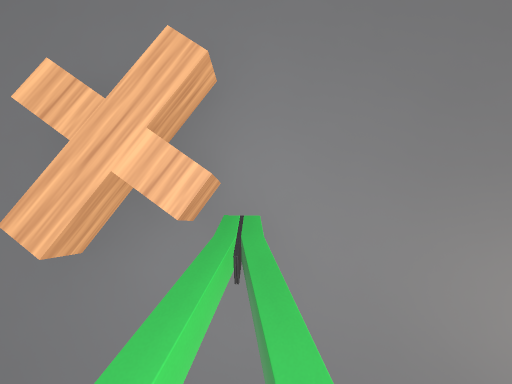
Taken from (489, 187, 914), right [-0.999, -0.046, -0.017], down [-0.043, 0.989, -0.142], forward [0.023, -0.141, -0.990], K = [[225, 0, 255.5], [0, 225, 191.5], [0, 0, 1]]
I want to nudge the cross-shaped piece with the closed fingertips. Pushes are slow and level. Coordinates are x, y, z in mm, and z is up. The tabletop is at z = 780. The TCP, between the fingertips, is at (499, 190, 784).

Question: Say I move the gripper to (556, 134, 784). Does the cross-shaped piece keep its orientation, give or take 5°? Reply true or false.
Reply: false

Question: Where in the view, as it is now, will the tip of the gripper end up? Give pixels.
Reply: (154, 131)

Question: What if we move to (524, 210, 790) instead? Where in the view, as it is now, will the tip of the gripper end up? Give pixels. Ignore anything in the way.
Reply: (193, 263)
